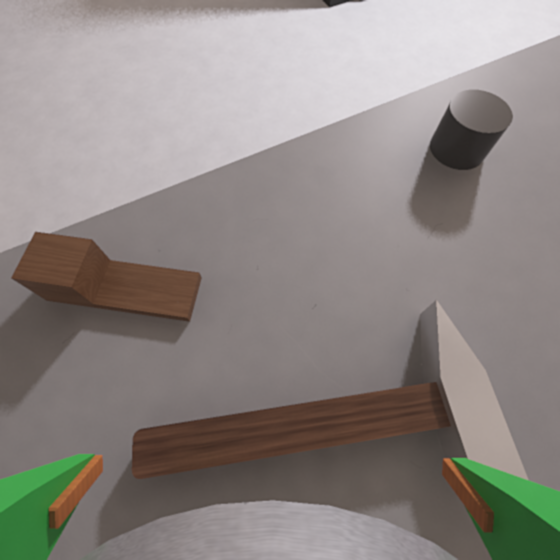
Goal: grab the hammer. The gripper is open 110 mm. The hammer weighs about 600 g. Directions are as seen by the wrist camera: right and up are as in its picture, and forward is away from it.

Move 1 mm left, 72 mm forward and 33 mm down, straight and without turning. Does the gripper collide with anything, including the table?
No
